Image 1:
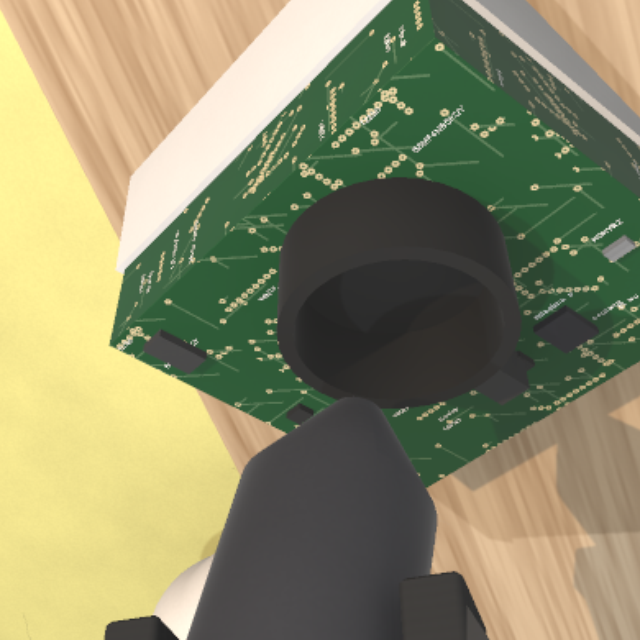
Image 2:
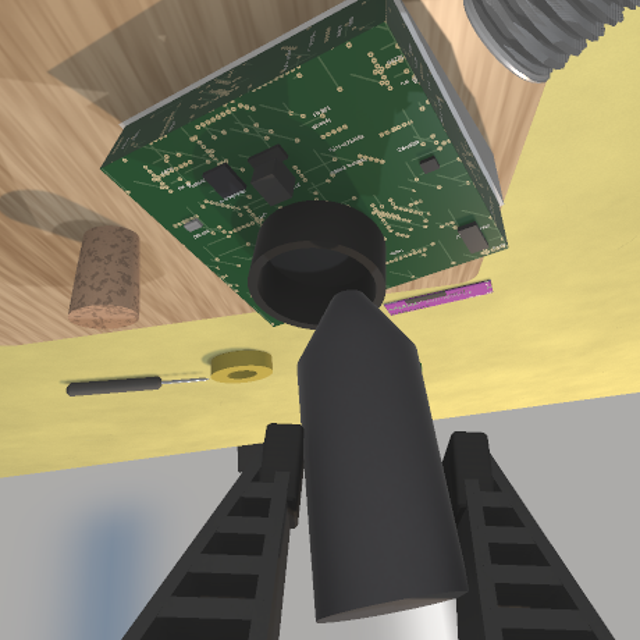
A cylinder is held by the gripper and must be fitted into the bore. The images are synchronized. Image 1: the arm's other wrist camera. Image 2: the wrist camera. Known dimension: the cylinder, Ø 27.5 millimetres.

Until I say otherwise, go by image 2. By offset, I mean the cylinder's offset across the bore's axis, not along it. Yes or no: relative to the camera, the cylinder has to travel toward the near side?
No
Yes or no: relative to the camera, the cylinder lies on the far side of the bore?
No
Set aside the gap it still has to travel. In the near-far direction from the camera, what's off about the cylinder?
It's too near the camera.
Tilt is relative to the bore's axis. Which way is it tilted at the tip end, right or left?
left
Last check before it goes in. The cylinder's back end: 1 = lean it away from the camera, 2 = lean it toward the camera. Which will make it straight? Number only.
2
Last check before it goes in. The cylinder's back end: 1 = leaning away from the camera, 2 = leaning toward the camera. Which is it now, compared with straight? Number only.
1
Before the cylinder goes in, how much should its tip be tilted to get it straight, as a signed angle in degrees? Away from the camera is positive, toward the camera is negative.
+7°
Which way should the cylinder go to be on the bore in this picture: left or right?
left
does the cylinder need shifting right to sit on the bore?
no
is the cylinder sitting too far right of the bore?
yes
